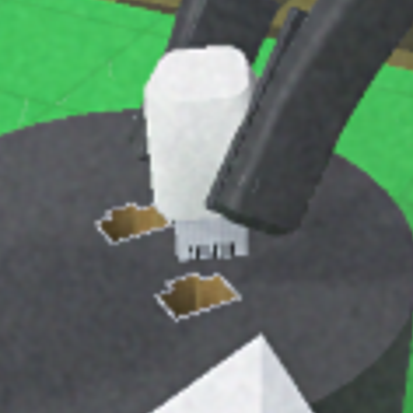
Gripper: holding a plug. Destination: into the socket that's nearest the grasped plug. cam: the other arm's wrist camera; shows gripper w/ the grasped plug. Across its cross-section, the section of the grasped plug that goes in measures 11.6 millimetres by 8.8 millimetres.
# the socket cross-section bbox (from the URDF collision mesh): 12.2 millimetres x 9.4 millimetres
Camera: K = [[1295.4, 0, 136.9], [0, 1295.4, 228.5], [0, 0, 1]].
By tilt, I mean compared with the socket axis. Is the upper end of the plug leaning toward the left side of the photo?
Yes
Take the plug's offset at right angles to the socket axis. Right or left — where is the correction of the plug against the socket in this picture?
Left
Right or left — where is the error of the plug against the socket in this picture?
Right
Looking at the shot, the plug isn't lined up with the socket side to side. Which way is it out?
Right
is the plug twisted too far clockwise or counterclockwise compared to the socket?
clockwise
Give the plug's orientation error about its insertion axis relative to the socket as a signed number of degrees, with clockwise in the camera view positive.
24.4°
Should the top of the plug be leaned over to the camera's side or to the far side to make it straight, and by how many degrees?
To the far side, 16.3 degrees.
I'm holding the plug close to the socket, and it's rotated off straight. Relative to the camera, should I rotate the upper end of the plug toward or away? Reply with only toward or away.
away
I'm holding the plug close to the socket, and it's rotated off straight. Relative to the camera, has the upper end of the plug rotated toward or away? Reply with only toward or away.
toward
